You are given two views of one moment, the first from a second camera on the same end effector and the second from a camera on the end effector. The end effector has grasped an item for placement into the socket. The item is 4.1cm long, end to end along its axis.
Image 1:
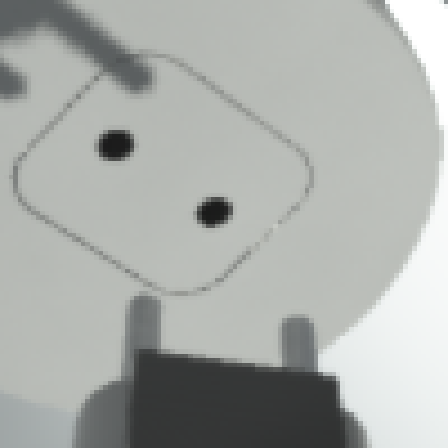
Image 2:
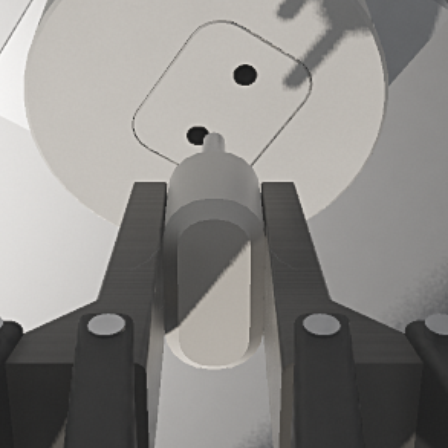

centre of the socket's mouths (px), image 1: (166, 179)
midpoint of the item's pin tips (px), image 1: (221, 315)
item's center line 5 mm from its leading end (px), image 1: (221, 344)
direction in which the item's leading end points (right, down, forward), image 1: [-0.01, -0.39, 0.92]
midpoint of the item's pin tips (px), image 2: (214, 184)
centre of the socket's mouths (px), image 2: (221, 106)
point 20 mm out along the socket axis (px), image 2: (222, 155)
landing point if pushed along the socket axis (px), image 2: (213, 119)
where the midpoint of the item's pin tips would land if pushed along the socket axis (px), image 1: (189, 191)
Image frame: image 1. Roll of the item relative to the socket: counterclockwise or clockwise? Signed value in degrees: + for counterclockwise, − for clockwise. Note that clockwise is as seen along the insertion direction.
34
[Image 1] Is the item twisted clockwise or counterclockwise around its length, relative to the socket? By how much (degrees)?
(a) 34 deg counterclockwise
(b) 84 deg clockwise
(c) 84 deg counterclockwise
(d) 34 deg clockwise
a
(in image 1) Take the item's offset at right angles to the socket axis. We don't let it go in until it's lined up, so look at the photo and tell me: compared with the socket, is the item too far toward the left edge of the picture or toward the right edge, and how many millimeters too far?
Toward the right edge, 2.7 mm
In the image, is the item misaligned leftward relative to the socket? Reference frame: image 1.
No
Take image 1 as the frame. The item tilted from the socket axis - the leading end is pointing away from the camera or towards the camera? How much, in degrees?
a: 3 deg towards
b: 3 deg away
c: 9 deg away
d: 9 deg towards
b
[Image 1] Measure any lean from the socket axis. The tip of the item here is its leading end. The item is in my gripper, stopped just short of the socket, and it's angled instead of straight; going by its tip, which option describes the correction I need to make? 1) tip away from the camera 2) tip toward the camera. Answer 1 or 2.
2
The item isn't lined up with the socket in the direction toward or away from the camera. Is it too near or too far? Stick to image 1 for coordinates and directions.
Too far
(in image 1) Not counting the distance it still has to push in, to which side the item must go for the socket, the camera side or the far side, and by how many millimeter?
To the camera side, 3.0 mm.
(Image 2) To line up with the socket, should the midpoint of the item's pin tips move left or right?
right
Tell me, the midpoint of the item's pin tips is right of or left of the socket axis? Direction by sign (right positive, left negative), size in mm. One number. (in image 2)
-1.9
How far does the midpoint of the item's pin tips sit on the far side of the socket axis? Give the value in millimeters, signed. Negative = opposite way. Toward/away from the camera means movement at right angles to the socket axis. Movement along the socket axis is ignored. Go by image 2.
3.6
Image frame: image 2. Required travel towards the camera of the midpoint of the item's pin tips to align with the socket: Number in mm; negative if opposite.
3.6
